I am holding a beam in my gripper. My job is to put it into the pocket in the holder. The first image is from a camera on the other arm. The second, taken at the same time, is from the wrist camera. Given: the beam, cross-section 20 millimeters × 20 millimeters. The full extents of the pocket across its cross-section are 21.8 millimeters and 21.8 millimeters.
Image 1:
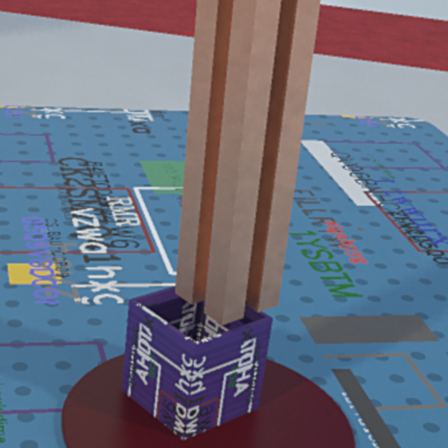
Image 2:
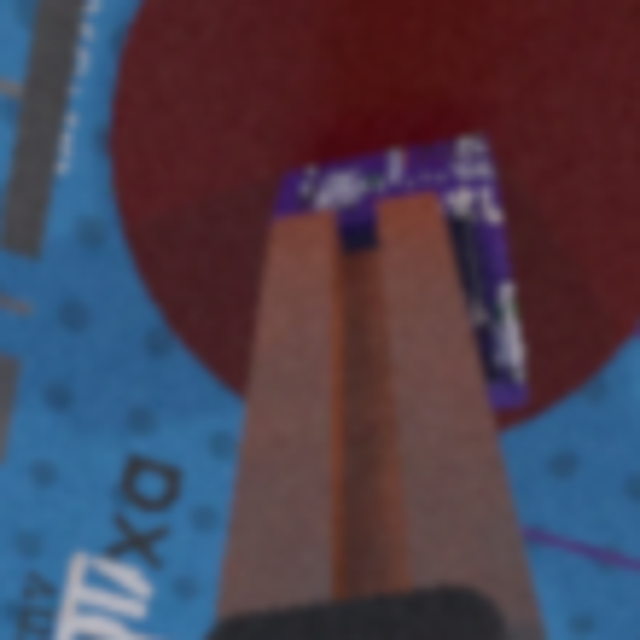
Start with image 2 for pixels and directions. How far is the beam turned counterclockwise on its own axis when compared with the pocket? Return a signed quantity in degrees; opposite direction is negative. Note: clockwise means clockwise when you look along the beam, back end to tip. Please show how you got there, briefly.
Across its tip, its midline runs from (289, 300) to (448, 274)
Matched to the pocket, that would run from (289, 303) to (448, 271)
So it's rolled about 2° clockwise
Answer: -2
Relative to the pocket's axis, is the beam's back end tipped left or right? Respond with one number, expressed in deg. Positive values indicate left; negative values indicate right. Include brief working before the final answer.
Tip at (368, 287)
50 mm back along its center line: (377, 432)
If it were straight, that would be at (359, 435)
The difference has a component of 18.0 px right
At about 10.42 px/mm, that's 18.0 / 10.42 = 1.7 mm
Its back end leans asin(1.7 / 50) = 2° that way, so its tip points left
Answer: -2
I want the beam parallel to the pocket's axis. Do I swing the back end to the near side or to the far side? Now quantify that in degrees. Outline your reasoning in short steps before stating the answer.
Tip at (368, 287)
50 mm back along its center line: (377, 432)
If it were straight, that would be at (359, 435)
The difference has a component of 3.3 px to the near side
At about 9.94 px/mm, that's 3.3 / 9.94 = 0.3 mm
Its back end leans asin(0.3 / 50) = 0° that way
Answer: 0°
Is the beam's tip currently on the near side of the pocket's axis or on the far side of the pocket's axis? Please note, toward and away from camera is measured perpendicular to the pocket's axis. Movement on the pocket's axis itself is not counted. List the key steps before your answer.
Image 2: tip at (368, 287), pocket at (403, 318)
Image 1: tip at (226, 298), pocket at (200, 308)
Let g be the gap along the axis, d the offset away from image 2's camera, and s the offset to the right in image 2
s ≈ -4.5 mm
In image 2 it looks -3.7 mm out along the axis: 0.29 g + 0.96 d + 0.04 s = -3.7
In image 1 it looks 3.5 mm out along the axis: 0.88 g + 0.41 d - 0.25 s = 3.5
Solving: g = 5.1 mm, d = -5.2 mm
Answer: near side
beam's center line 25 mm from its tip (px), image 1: (235, 215)
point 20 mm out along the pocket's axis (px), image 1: (208, 243)
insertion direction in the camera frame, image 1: [-0.09, 0.87, 0.49]
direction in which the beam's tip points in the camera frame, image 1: [-0.06, 0.86, 0.51]
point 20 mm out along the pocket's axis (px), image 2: (403, 369)
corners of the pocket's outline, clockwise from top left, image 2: (302, 248), (474, 215), (499, 384), (337, 413)
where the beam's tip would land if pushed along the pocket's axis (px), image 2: (369, 276)
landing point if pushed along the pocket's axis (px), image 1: (224, 315)
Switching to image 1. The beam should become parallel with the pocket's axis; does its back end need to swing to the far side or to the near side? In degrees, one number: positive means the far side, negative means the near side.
1
